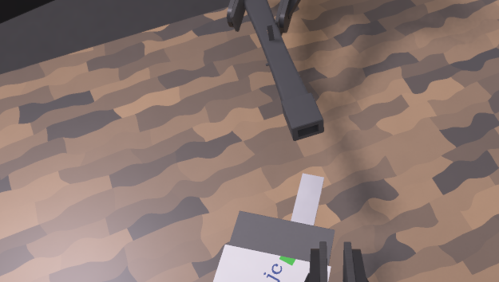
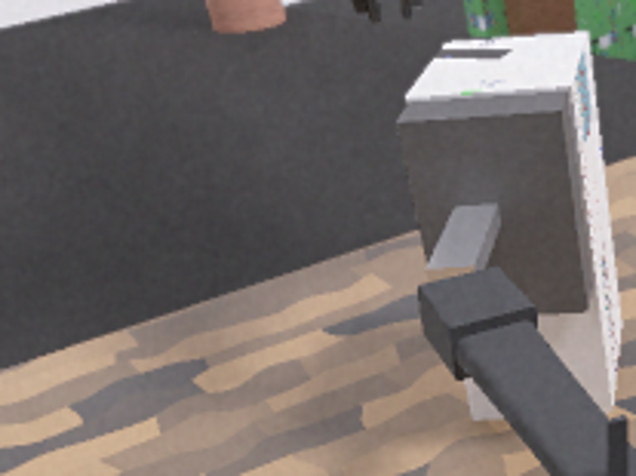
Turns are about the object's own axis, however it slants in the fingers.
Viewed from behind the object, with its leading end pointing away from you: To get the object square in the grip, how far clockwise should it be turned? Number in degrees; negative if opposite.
0
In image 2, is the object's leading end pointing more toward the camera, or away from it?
away
